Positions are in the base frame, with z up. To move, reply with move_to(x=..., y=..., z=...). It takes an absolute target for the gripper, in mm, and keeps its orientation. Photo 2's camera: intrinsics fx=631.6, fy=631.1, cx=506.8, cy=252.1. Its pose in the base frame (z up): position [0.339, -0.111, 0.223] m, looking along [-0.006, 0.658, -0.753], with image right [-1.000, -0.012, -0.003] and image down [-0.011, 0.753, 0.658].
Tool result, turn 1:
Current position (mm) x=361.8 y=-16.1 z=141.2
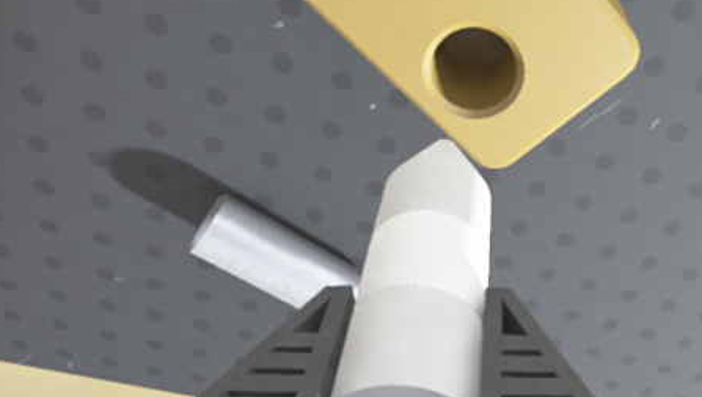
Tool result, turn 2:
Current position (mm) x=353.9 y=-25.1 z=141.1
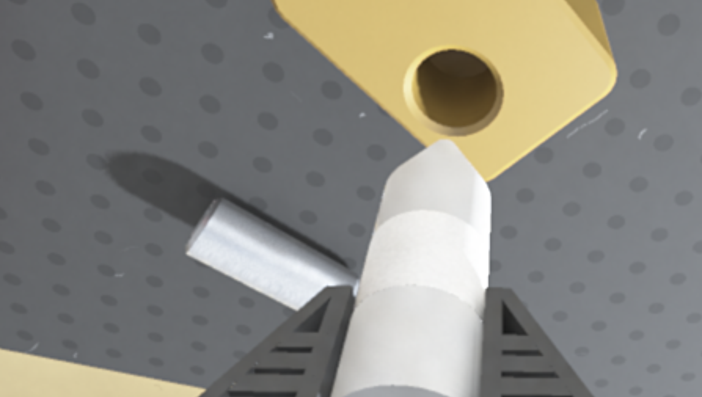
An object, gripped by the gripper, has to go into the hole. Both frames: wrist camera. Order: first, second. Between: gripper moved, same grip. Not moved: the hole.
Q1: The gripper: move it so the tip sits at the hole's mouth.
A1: move_to(x=353.9, y=-23.6, z=107.7)
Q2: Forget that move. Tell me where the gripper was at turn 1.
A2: x=361.8 y=-16.1 z=141.2
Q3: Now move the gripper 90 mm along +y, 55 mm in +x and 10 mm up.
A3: move_to(x=408.9, y=64.9, z=151.1)
